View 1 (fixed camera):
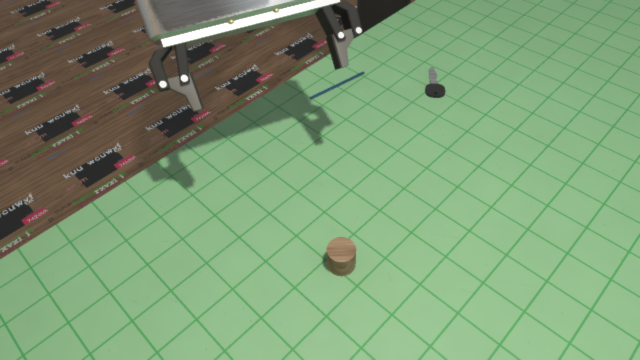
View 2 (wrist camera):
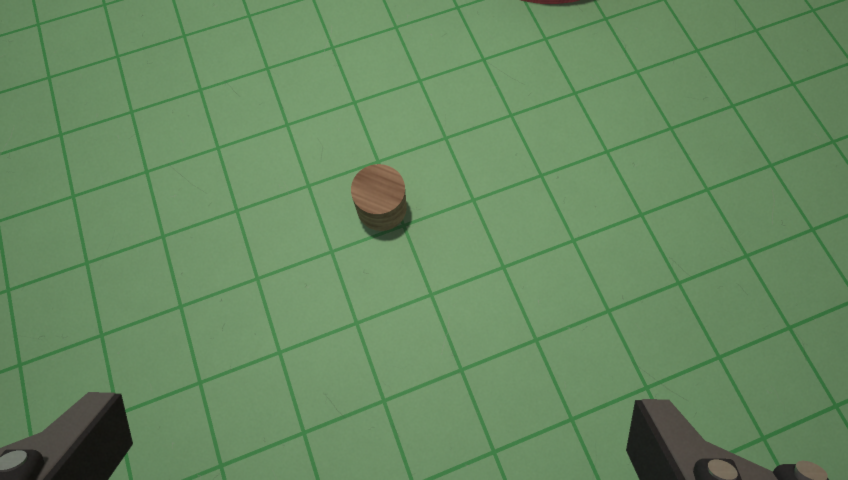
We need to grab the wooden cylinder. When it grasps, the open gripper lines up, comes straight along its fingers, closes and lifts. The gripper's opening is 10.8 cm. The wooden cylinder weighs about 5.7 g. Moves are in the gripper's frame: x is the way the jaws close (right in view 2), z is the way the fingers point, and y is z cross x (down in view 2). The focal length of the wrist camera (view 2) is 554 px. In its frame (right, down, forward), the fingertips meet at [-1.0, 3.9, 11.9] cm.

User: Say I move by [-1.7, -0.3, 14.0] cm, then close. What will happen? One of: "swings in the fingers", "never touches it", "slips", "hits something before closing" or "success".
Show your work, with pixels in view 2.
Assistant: Open fingertips: [245, 204] and [486, 206]
Their height above the table: 1.2 cm
Way in: clear.
The fingers overlap it by 1.2 cm from their tips.
Width at the pads: 2.2 cm
Once gripped, the pads press on it head-on.
Weight: about 5.7 g
Center of mass: [379, 198]
The pads can hold that.
Answer: success

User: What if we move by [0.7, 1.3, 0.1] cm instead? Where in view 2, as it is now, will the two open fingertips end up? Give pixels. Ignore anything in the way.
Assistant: [173, 460] and [651, 467]

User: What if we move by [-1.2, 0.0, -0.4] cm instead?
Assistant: [58, 432] and [577, 438]
